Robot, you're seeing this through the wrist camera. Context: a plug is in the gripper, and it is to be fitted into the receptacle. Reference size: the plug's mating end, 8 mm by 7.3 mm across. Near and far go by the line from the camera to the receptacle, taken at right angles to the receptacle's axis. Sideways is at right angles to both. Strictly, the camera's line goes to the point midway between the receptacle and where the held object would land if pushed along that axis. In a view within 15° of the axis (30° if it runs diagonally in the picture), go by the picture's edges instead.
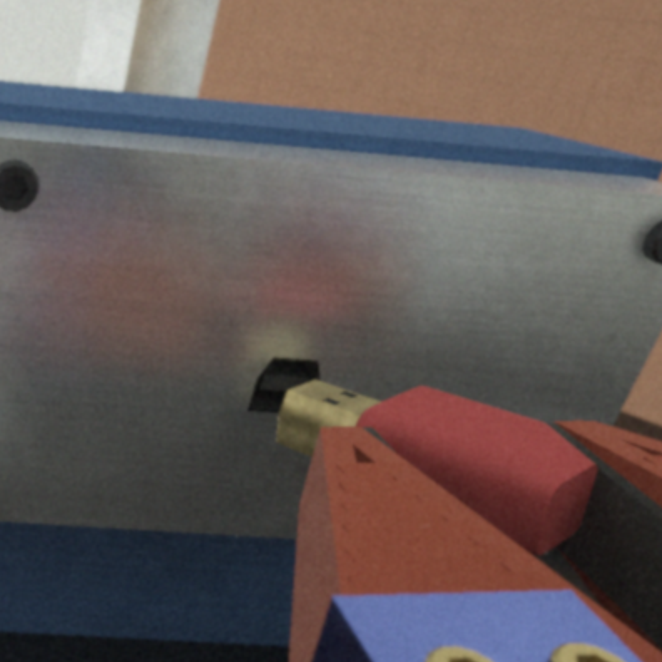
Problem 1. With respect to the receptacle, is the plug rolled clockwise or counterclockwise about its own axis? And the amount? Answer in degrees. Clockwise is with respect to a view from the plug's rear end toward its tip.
7.4° counterclockwise
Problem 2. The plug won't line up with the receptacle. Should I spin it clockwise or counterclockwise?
Spin it 7.4° clockwise.
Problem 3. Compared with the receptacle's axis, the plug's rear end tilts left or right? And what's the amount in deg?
23.2° right
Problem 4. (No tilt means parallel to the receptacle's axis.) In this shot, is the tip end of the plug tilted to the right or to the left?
It's tilted to the left.
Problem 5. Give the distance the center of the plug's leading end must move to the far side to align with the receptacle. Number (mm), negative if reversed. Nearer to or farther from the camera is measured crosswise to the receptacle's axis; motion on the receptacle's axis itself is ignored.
-1
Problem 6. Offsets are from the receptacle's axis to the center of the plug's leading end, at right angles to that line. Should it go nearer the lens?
Yes
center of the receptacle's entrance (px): (287,386)
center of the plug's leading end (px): (297,409)
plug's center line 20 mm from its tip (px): (451,466)
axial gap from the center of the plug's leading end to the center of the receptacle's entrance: 4 mm
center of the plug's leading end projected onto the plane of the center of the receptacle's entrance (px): (283,395)
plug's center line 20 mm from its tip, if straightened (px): (375,491)
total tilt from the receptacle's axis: 29.8°
